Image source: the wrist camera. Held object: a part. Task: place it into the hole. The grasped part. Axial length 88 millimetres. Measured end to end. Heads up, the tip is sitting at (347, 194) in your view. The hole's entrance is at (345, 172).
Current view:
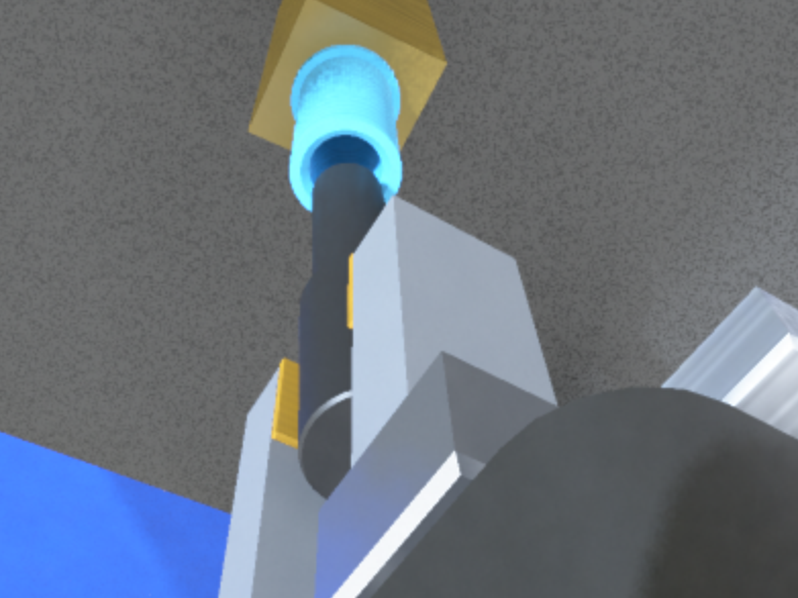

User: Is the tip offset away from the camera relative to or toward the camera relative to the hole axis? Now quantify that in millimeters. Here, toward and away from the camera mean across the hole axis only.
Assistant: Away, 4 mm
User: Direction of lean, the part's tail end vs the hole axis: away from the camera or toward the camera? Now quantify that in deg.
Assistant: Toward, 4°
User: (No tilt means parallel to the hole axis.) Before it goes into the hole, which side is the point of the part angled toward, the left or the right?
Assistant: It's angled toward the left.
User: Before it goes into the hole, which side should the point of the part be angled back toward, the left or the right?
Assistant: It should be angled back toward the right.
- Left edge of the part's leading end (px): (317, 195)
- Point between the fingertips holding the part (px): (374, 337)
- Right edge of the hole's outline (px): (382, 172)
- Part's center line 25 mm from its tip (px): (352, 243)
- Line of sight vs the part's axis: 21°
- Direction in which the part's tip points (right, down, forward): [-0.07, -0.46, 0.89]
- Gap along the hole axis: 3 mm
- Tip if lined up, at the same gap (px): (345, 178)
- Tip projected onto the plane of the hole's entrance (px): (347, 189)
